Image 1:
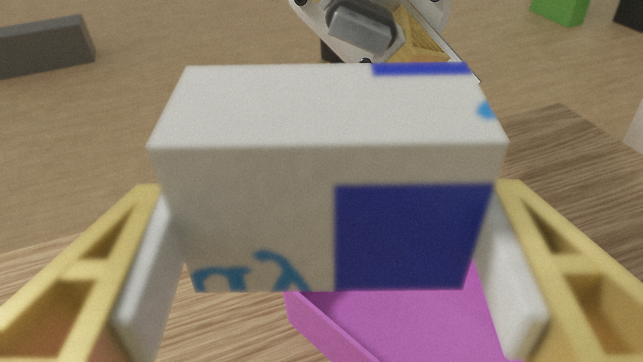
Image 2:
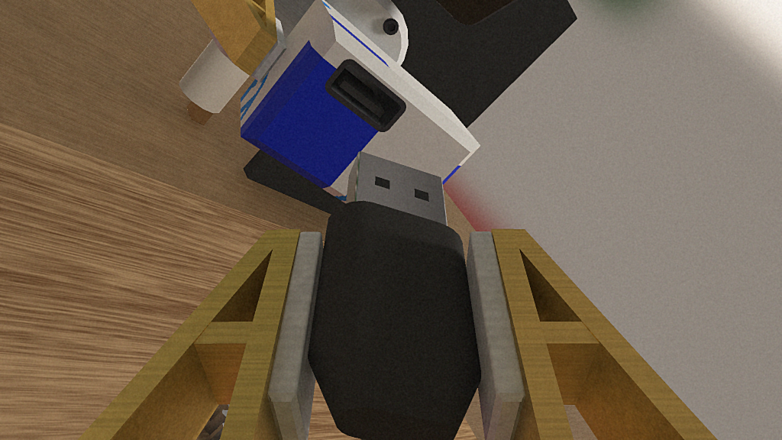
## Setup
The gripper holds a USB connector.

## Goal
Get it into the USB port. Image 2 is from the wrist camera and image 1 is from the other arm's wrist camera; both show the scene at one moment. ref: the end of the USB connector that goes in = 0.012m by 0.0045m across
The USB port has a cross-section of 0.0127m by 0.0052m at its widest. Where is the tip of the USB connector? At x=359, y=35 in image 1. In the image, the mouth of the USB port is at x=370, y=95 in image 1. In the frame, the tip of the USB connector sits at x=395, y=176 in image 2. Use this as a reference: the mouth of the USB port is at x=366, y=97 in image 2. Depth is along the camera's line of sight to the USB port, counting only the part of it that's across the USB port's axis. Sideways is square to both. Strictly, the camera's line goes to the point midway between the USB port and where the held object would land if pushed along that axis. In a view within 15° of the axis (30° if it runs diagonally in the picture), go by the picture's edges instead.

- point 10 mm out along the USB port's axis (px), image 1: x=365, y=65
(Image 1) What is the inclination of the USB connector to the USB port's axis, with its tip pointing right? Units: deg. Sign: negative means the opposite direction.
-3
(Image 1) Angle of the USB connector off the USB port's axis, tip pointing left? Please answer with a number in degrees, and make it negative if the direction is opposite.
3
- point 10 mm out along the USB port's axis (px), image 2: x=378, y=119
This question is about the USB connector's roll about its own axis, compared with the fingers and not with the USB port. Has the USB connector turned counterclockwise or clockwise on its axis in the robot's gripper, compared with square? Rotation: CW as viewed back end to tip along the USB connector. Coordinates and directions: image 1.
clockwise
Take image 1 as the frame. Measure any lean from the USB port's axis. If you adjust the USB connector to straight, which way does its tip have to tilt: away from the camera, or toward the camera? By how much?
Away from the camera, 14 degrees
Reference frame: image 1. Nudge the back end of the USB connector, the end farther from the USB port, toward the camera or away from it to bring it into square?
Toward the camera
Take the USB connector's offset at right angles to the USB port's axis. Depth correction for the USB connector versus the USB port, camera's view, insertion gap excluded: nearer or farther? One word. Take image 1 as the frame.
nearer
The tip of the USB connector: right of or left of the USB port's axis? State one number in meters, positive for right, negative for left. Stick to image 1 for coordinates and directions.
0.000
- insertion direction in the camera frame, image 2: [-0.23, -0.55, 0.81]
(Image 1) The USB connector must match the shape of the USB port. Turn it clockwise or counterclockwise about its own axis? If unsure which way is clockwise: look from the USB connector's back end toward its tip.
clockwise
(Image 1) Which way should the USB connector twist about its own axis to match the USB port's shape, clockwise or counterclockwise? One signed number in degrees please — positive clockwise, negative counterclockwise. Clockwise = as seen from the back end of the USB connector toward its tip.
22
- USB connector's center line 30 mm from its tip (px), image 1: x=362, y=15
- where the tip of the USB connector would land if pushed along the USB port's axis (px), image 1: x=370, y=105
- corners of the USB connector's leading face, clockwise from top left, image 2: x=359, y=149, x=442, y=176, x=429, y=201, x=348, y=175
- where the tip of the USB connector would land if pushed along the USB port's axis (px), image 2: x=360, y=104
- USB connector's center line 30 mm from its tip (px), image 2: x=396, y=363
